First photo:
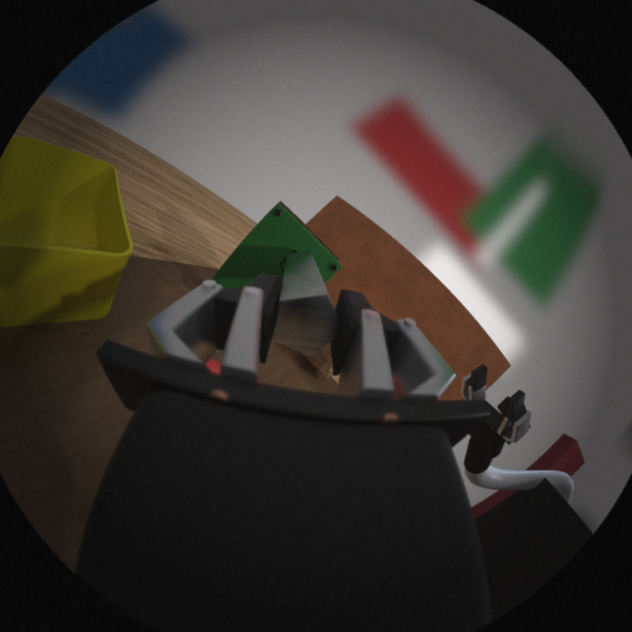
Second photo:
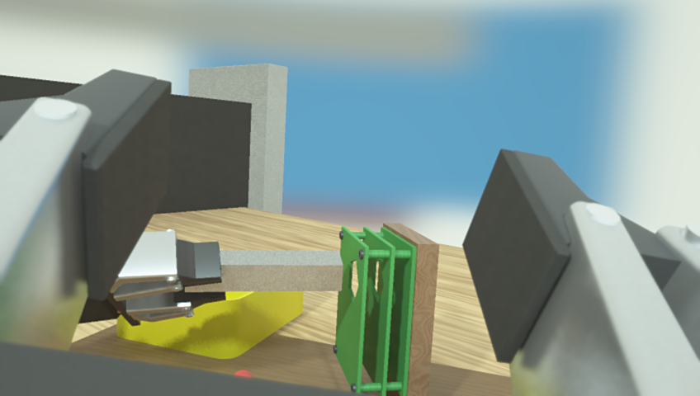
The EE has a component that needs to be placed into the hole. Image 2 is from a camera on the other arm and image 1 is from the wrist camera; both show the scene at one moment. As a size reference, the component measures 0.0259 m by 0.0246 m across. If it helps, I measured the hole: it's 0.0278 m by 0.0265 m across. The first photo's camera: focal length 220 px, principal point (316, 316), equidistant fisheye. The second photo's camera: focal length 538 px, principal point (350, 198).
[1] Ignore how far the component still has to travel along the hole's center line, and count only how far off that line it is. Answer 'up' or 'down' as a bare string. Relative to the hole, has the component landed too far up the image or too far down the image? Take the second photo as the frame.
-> up

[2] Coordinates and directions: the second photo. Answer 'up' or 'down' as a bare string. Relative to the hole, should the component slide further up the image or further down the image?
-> down

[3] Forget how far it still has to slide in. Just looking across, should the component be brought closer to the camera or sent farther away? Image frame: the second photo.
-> farther away
